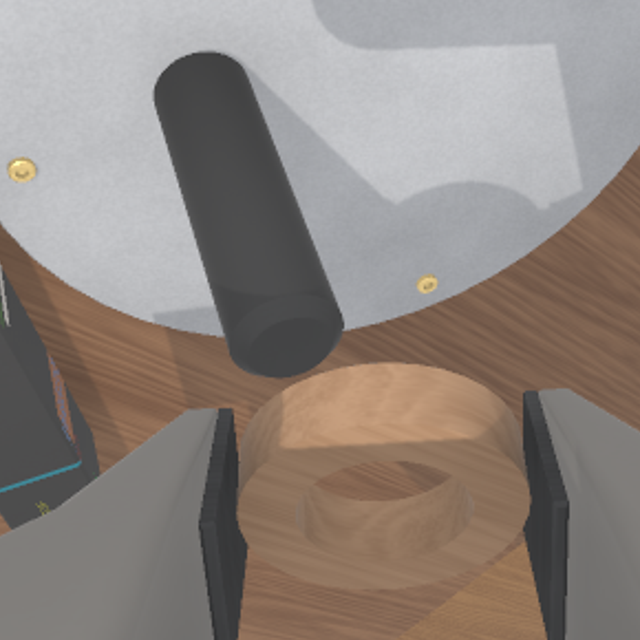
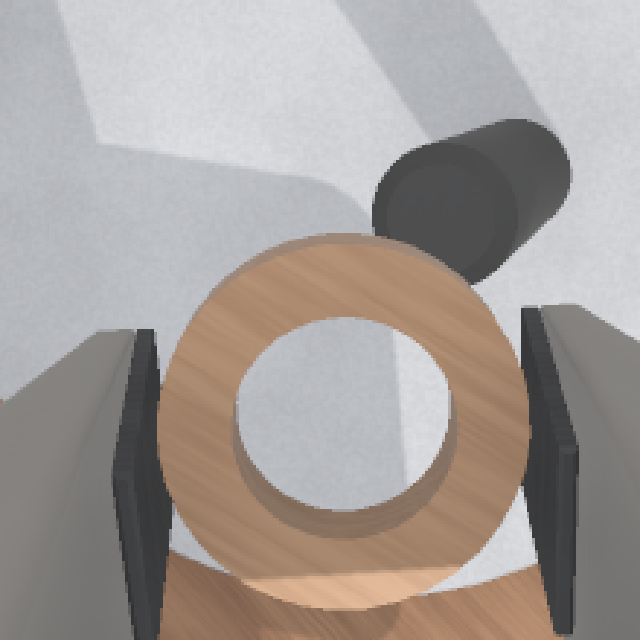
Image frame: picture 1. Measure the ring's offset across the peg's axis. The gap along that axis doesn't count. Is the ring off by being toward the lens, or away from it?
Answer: Toward the lens, 11.9 mm.
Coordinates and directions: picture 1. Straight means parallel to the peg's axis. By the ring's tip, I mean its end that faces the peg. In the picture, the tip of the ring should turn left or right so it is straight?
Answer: left
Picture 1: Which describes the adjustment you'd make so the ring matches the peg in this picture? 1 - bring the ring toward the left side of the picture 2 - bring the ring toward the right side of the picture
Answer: 1
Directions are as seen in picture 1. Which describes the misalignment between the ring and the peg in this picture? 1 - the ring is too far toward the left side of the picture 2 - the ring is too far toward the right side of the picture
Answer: 2
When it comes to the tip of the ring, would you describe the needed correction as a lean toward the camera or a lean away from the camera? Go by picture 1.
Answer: Toward
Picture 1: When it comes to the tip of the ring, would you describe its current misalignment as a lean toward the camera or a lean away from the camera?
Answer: Away
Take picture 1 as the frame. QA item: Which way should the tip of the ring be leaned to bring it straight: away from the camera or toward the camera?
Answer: The tip should be leaned 3° toward the camera.
